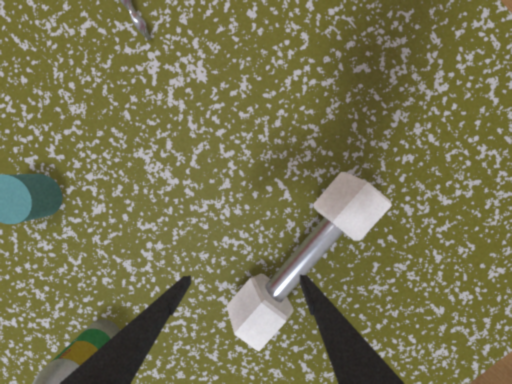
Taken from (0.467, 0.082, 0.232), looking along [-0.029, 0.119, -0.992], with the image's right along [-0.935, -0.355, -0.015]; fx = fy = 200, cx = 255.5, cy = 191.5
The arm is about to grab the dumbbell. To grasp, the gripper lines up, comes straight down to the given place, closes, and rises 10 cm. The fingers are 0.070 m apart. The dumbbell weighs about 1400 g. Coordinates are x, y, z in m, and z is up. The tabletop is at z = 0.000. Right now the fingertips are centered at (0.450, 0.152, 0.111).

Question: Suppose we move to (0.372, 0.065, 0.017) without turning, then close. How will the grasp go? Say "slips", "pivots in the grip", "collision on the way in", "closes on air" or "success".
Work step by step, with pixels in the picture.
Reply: Open fingertips: (314, 183) and (379, 183)
Their height above the table: 0.017 m
Way in: clear.
The fingers overlap it by 0.037 m from their tips.
They meet a corner or a slope.
That's too steep for friction to hold.
Answer: slips
